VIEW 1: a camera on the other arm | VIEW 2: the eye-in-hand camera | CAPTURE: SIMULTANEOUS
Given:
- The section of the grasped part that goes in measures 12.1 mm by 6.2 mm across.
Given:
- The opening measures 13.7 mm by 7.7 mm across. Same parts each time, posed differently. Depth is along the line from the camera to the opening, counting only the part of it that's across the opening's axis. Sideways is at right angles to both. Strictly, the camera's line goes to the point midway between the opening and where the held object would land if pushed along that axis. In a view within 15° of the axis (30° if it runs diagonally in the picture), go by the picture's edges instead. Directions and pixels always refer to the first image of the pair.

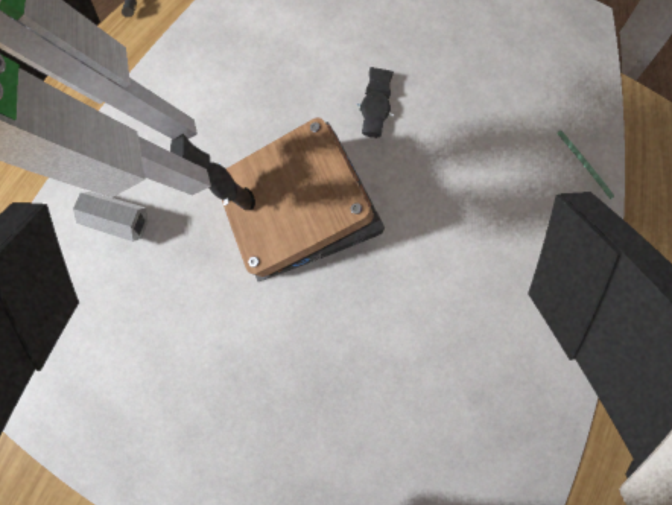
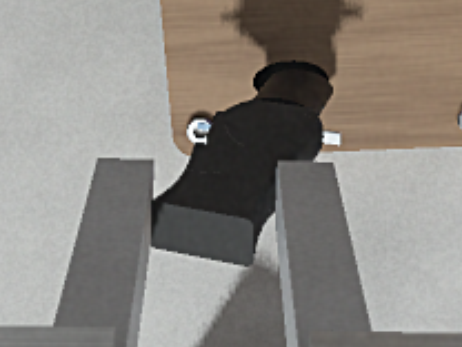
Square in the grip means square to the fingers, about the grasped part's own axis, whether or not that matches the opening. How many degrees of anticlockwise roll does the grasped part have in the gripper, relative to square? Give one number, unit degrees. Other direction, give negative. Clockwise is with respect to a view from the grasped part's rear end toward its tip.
2

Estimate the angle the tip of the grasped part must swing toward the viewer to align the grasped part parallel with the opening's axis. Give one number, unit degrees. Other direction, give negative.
-17

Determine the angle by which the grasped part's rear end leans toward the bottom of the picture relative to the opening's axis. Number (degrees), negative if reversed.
-3
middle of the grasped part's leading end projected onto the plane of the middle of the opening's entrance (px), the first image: (248, 202)
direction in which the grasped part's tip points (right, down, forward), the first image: [0.51, 0.51, 0.69]

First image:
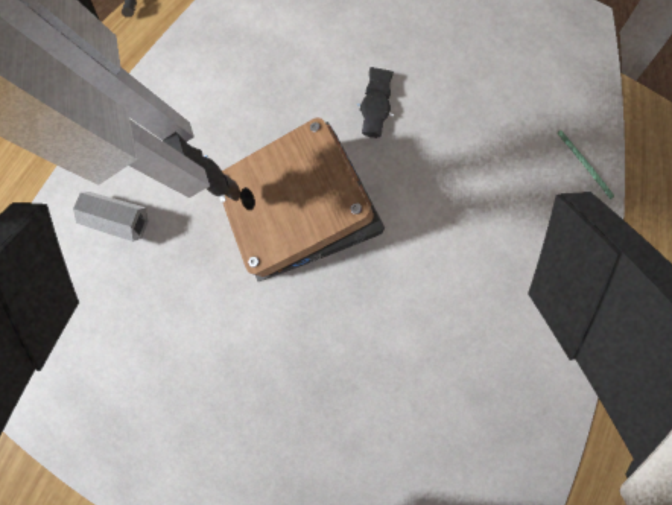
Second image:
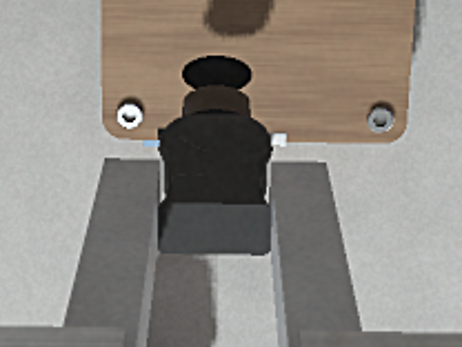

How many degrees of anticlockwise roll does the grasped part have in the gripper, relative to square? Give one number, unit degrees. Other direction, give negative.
0

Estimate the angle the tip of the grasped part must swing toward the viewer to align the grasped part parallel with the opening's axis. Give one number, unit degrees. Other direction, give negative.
0

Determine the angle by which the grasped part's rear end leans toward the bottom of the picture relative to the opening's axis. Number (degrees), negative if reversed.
0
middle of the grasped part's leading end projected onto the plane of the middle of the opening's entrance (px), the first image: (247, 199)
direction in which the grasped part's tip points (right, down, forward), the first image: [0.32, 0.36, 0.87]

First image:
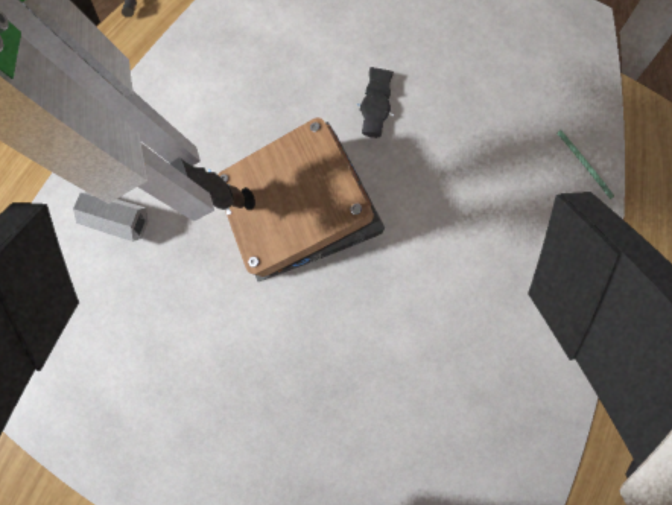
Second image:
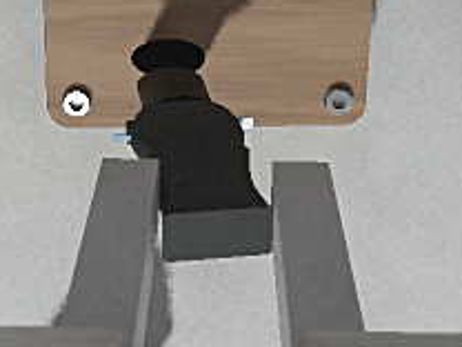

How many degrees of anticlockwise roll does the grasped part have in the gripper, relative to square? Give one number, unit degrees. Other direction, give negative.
0

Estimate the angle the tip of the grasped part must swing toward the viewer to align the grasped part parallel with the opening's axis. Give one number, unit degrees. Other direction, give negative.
4

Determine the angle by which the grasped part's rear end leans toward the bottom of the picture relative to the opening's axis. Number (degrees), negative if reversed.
6
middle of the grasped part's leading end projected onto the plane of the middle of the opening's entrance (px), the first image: (243, 201)
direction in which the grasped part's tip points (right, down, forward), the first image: [0.33, 0.24, 0.91]

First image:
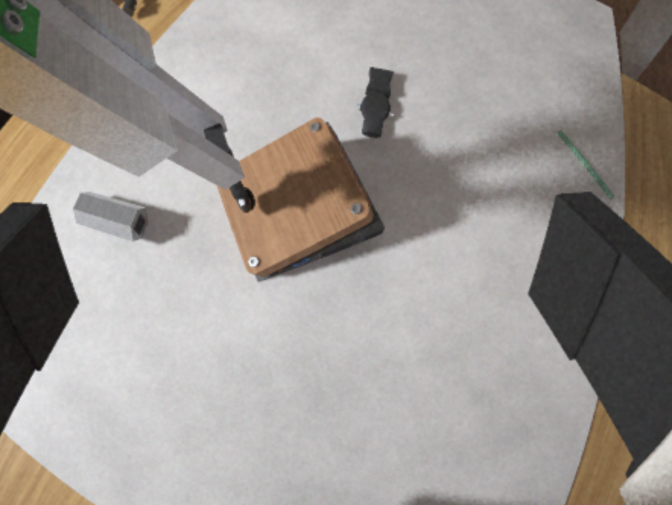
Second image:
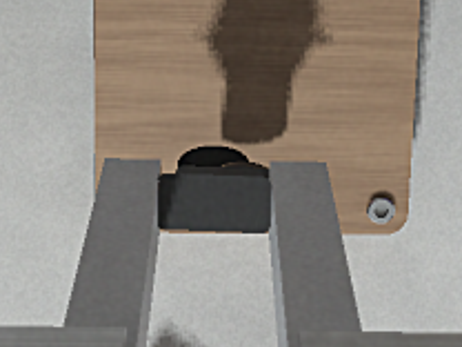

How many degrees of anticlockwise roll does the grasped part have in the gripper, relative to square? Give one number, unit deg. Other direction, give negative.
-1

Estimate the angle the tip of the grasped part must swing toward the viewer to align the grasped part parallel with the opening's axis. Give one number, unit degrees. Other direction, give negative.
3

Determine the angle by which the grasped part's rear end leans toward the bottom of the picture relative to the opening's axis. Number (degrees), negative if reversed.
-18
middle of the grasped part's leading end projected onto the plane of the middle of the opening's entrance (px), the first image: (251, 207)
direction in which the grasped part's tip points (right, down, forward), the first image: [0.10, 0.58, 0.81]

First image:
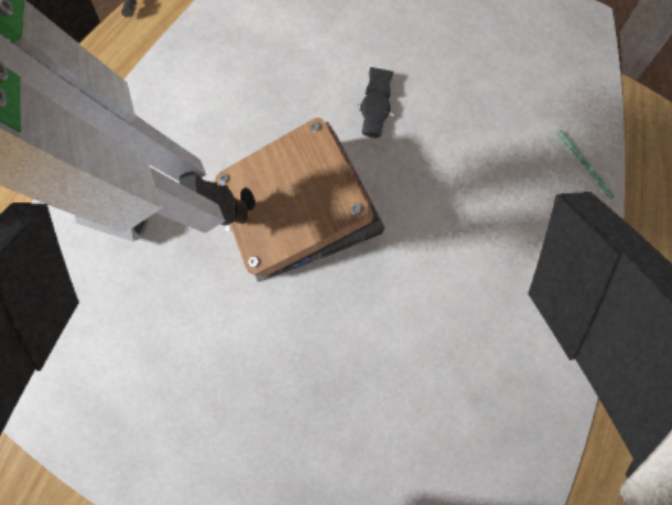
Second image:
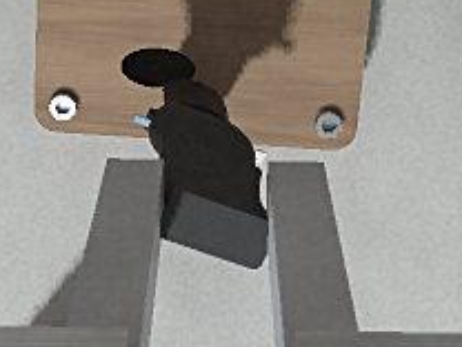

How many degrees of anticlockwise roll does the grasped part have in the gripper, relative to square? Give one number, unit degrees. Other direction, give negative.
-22

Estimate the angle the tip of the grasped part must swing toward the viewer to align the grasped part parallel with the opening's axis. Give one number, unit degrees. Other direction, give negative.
4

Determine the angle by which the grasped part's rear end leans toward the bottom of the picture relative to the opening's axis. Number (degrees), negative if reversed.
4
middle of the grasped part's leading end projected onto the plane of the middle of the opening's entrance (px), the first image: (245, 214)
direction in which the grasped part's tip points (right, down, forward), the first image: [0.30, 0.28, 0.91]

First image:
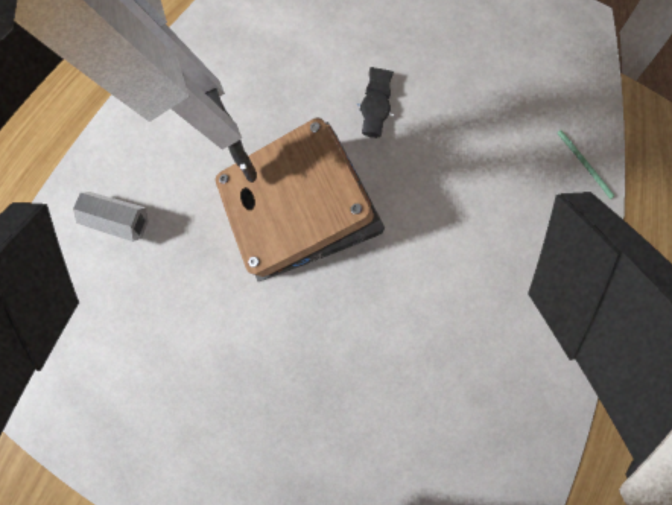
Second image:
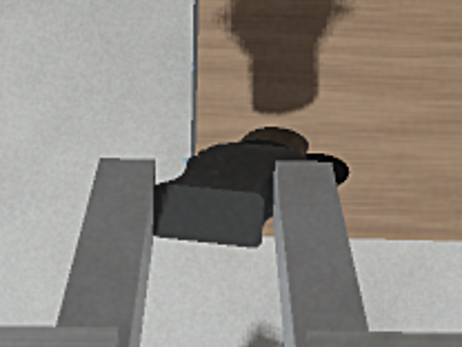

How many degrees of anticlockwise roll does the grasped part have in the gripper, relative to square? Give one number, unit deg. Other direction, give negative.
-1

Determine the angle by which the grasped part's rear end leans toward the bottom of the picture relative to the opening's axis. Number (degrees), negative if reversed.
-16
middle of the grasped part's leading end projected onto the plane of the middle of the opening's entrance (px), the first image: (257, 178)
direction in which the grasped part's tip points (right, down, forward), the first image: [0.24, 0.63, 0.74]
